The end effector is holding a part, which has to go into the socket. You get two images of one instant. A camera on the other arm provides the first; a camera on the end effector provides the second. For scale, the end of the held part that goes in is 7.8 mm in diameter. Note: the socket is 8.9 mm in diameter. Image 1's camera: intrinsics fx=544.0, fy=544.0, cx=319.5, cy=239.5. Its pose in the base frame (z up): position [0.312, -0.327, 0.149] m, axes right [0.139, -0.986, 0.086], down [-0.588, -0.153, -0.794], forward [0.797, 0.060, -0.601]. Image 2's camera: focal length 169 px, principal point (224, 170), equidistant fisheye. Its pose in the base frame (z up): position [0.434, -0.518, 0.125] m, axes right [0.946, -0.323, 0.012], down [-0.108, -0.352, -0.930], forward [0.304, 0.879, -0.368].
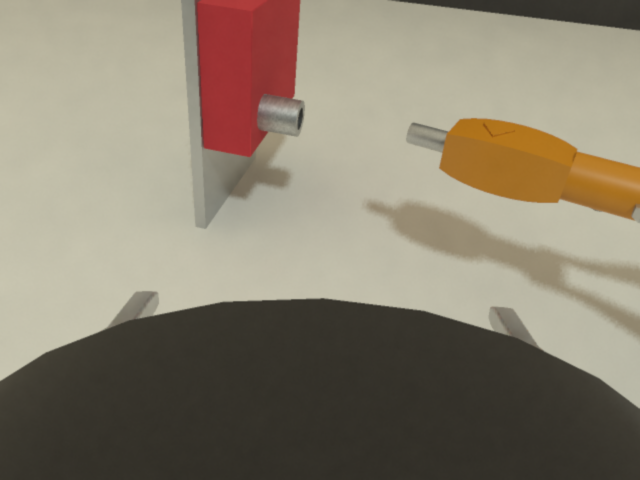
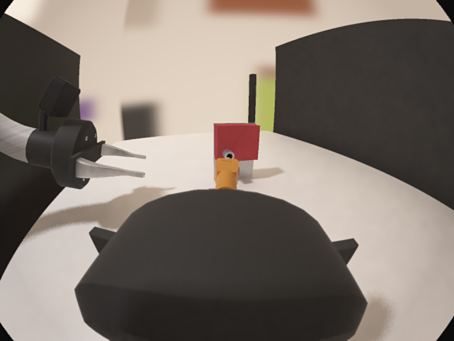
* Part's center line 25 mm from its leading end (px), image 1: (476, 150)
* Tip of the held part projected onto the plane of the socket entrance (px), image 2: (219, 150)

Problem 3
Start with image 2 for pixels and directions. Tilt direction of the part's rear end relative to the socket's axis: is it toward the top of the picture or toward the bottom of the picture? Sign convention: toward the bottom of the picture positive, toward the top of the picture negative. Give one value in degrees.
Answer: -2

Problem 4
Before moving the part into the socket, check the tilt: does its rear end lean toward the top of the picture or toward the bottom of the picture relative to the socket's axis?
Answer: Up
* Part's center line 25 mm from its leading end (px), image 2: (227, 167)
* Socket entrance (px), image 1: (300, 118)
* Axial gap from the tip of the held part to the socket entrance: 45 mm
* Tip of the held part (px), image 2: (227, 160)
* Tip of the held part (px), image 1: (410, 132)
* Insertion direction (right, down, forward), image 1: [-0.97, -0.20, 0.13]
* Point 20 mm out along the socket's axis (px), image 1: (347, 127)

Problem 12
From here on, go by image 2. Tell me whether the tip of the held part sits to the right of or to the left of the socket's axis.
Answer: Left
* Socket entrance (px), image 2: (229, 156)
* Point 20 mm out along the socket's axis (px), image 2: (233, 160)
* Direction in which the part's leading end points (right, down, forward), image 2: [0.03, -0.34, 0.94]
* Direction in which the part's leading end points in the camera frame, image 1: [-0.88, -0.32, 0.35]
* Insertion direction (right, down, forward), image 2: [-0.24, -0.36, 0.90]
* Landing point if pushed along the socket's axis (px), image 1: (291, 111)

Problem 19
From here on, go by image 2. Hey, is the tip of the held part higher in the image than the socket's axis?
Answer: Yes

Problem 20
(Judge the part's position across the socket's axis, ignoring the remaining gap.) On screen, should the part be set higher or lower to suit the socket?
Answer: lower

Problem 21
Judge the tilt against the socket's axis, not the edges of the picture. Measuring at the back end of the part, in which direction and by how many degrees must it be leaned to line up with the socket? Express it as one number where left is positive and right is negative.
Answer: -15°
